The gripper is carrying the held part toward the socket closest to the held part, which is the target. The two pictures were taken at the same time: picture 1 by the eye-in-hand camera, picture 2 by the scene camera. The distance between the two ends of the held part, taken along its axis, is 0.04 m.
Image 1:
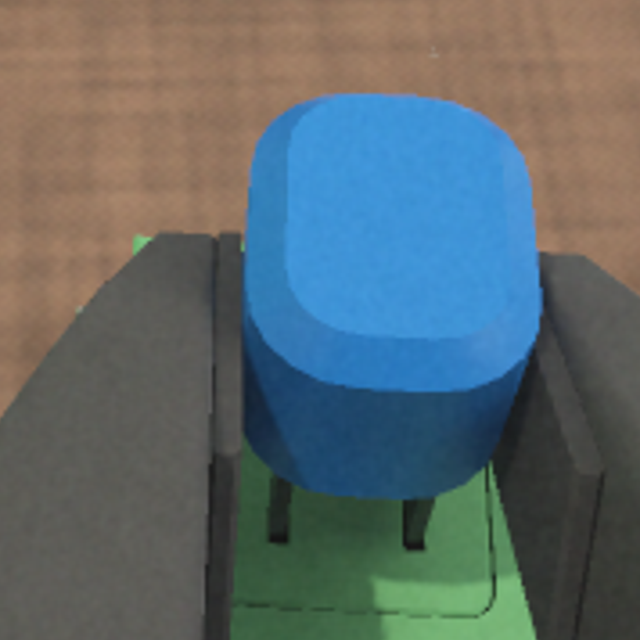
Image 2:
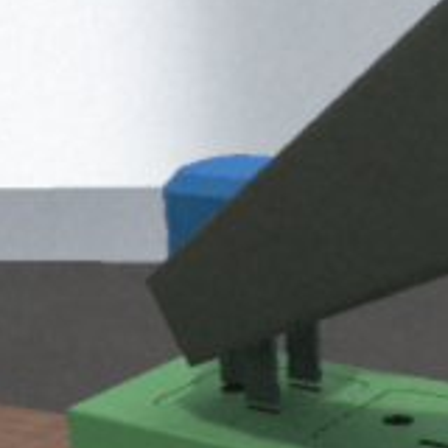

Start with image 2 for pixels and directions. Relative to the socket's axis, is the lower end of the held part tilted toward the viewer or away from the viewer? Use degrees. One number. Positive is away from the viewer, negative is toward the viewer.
0.0
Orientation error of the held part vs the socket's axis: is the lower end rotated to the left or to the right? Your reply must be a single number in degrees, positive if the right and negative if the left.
0.0
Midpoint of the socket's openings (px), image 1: (346, 466)
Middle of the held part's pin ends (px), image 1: (344, 460)
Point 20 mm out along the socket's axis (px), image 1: (369, 356)
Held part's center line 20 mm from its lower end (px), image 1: (368, 348)
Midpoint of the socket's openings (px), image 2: (261, 393)
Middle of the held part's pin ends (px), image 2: (260, 386)
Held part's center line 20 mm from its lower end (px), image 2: (253, 277)
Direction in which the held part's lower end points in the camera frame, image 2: [0.08, 0.95, 0.31]
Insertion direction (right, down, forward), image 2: [0.08, 0.95, 0.31]
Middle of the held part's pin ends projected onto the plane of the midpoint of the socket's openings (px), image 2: (260, 394)
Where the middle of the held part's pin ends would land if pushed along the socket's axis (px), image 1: (343, 467)
